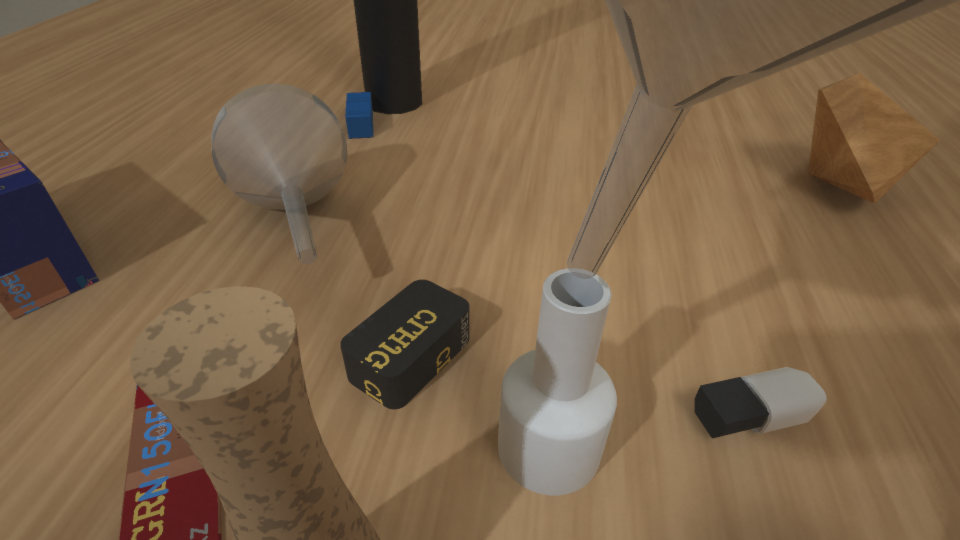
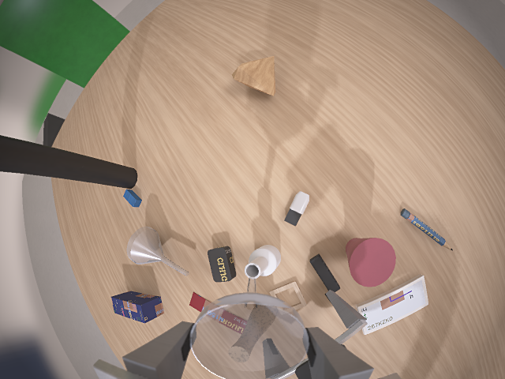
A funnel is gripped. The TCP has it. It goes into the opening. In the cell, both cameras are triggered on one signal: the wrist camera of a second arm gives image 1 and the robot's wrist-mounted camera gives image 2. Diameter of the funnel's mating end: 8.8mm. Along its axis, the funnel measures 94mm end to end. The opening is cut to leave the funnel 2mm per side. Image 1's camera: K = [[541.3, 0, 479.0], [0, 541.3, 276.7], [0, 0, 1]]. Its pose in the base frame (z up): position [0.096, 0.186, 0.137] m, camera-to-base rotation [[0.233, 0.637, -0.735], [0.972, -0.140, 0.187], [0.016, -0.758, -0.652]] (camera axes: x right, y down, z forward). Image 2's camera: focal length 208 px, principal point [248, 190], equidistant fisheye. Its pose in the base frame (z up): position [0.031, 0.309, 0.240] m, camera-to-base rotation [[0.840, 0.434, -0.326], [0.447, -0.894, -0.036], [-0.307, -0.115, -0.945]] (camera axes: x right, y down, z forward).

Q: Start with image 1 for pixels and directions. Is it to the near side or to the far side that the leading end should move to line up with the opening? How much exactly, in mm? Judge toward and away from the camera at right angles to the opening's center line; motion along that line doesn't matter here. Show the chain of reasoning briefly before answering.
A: Image 1: leading end at [582, 265], opening at [577, 288]
Image 2: leading end at [252, 279], opening at [252, 271]
Let g be the gap along the axis, d the offset away from image 1's camera, and s the offset to the right in image 1
s ≈ 0.2 mm
In image 1 it looks 5.3 mm out along the axis: 0.76 g + 0.65 d = 5.3
In image 2 it looks 6.2 mm across the axis (down is positive): -0.99 d + 0.15 s = 6.2
Solving: g = 12.3 mm, d = -6.2 mm
Answer: far side, 6.2 mm

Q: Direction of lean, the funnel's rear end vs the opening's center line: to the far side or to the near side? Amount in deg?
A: near side, 15°

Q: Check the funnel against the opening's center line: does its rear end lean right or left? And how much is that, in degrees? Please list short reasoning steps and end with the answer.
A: Leading end at [582, 265]
50 mm back along its center line: [675, 72]
If it were straight, that would be at [626, 25]
The difference has a component of 54.0 px right
At about 6.74 px/mm, that's 54.0 / 6.74 = 8.0 mm
Its rear end leans asin(8.0 / 50) = 9° that way, so its leading end points left
Answer: right, 9°

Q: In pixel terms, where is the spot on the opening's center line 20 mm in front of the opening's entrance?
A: [589, 221]

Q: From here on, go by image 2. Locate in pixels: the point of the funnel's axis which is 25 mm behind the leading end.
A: [251, 292]

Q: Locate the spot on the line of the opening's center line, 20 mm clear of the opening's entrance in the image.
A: [245, 276]

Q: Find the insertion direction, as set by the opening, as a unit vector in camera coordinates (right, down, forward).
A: [0.31, 0.12, 0.94]

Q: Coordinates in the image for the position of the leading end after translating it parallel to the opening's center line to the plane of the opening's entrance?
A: [256, 276]

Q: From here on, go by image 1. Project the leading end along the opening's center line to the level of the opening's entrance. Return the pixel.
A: [575, 306]

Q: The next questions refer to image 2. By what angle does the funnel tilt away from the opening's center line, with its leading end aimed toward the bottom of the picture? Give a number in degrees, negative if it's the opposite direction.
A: -7

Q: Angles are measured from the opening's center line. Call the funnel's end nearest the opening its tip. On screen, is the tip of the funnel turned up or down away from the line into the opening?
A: up
